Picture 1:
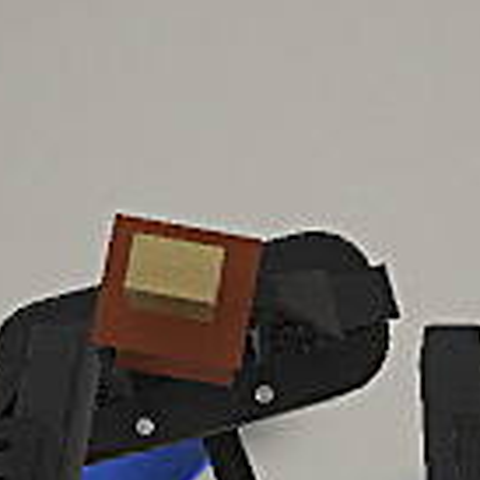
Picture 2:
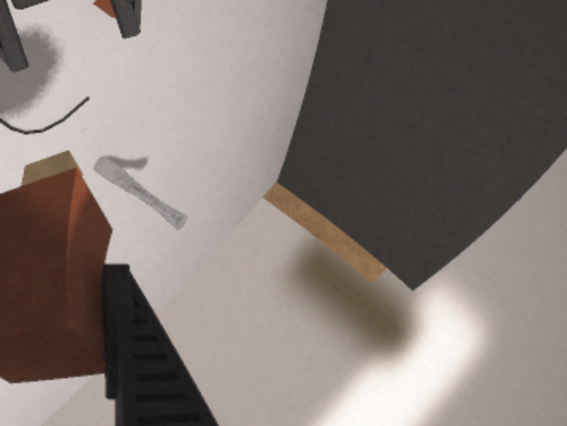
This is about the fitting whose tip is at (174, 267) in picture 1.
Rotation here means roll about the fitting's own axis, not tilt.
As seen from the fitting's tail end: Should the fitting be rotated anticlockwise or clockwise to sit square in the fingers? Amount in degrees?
25° clockwise
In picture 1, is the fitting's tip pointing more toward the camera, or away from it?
Toward
